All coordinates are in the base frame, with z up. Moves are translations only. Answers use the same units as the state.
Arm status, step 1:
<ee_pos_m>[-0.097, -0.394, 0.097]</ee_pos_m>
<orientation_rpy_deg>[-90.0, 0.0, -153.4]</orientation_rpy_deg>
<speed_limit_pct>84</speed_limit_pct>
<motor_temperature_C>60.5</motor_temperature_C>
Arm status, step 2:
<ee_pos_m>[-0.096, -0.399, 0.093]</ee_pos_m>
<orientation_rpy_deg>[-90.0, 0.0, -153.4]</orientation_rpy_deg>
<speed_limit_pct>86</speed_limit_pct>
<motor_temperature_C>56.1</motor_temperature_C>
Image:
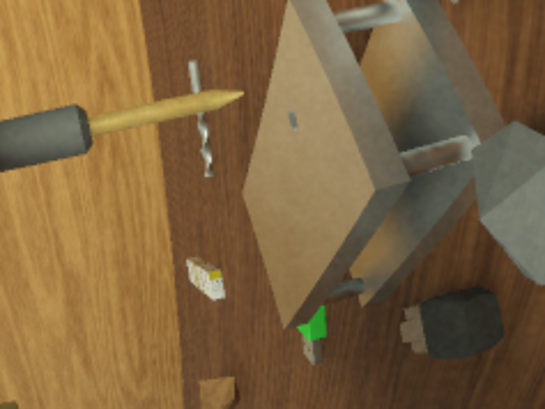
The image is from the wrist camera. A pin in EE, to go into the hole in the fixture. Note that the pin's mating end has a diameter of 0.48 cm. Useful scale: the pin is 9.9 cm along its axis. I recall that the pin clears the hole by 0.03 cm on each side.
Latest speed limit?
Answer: 86%
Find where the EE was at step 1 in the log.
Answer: [-0.097, -0.394, 0.097]
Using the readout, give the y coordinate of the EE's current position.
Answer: -0.399 m
